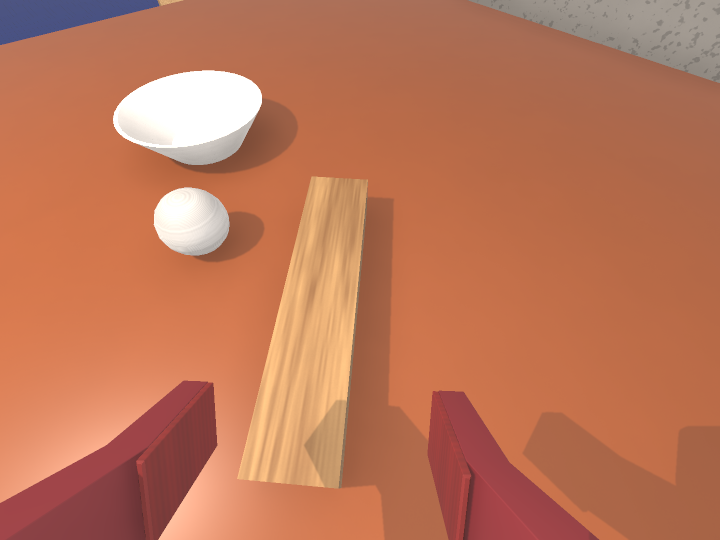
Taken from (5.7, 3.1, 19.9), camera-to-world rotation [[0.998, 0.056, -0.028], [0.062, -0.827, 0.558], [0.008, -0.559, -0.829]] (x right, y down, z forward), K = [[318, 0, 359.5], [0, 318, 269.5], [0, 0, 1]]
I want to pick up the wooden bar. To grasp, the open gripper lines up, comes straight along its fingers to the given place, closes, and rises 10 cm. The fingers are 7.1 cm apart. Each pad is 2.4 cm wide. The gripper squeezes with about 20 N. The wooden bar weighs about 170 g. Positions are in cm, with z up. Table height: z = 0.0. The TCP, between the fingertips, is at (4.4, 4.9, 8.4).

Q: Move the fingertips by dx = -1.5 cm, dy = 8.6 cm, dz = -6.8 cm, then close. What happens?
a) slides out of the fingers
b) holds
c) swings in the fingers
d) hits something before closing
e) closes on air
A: b
